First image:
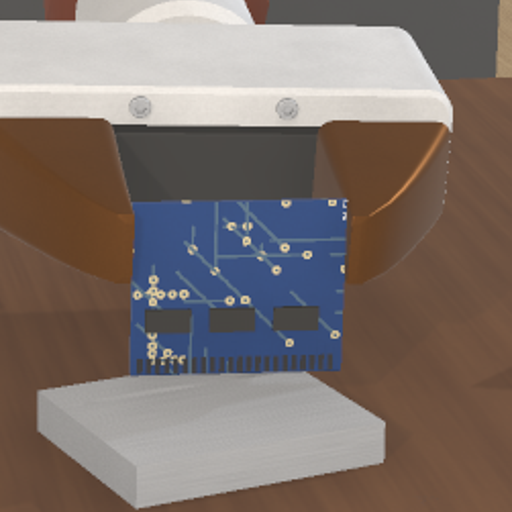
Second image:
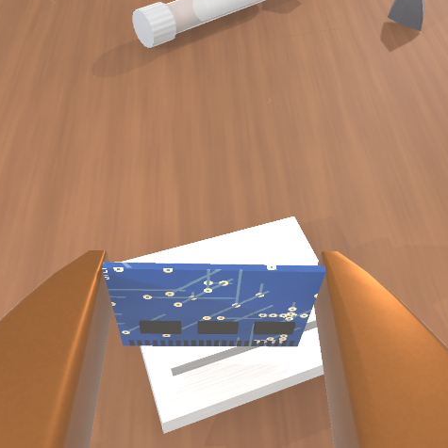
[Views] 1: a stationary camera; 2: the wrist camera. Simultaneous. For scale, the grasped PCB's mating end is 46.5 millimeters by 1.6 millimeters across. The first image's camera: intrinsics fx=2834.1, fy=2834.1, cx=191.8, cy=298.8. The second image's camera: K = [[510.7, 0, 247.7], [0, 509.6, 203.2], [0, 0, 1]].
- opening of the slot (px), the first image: (181, 387)
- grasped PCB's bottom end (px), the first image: (235, 372)
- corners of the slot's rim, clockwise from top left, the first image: (81, 401), (274, 369), (278, 372), (86, 405)
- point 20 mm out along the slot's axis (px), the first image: (182, 300)
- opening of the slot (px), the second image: (254, 344)
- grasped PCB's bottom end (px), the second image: (211, 343)
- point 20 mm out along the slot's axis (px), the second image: (263, 310)
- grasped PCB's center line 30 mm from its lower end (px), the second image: (215, 288)
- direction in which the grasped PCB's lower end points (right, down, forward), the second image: [-0.08, 0.63, 0.78]
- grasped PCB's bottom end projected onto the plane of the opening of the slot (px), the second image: (211, 347)
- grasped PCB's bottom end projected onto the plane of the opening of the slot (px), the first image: (235, 383)
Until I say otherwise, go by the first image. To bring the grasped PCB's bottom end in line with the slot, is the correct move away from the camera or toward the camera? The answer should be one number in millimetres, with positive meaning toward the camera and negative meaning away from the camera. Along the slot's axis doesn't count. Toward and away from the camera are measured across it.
3
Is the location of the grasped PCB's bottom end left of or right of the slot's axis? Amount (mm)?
right, 12 mm
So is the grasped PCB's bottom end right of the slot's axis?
yes
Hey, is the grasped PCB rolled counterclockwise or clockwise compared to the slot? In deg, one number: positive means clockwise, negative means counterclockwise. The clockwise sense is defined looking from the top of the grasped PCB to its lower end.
20
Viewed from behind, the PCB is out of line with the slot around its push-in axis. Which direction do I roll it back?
Counterclockwise
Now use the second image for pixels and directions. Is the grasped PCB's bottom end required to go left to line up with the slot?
no
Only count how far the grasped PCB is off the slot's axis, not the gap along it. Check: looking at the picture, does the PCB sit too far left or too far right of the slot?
Too far left
